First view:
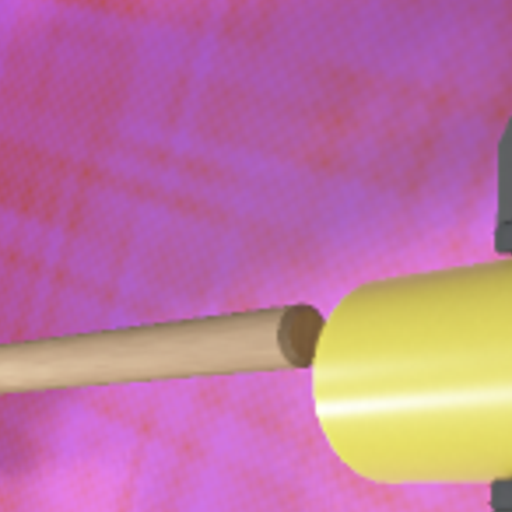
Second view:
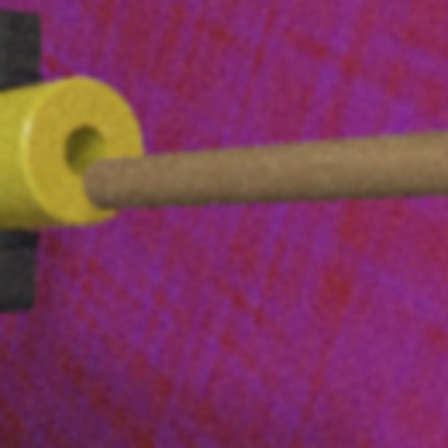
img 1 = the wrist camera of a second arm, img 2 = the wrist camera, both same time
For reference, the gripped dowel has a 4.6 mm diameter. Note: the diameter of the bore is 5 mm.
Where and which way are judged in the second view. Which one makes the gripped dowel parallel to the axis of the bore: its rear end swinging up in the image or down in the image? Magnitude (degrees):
1° up
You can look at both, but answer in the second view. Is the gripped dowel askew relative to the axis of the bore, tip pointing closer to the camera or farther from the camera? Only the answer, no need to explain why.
Closer
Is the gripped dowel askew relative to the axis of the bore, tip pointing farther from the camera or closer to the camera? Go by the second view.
Closer
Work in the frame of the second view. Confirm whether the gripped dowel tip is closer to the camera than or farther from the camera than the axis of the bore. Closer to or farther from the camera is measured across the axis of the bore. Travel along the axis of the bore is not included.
Closer
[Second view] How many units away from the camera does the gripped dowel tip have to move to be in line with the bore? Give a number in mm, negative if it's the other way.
+2.5
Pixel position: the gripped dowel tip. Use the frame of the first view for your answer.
(308, 335)
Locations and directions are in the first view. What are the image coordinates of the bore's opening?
(386, 381)
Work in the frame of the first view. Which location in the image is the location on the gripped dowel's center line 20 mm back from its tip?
(132, 354)
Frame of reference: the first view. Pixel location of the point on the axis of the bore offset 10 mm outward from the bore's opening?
(279, 391)
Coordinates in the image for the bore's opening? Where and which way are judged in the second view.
(85, 151)
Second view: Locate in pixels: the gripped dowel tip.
(99, 184)
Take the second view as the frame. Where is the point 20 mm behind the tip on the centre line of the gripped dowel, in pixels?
(255, 175)
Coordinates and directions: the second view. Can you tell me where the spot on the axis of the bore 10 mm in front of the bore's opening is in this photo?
(152, 142)
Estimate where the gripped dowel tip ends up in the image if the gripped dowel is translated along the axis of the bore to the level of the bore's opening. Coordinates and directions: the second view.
(66, 188)
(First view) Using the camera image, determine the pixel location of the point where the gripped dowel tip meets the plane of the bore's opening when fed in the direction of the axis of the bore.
(364, 328)
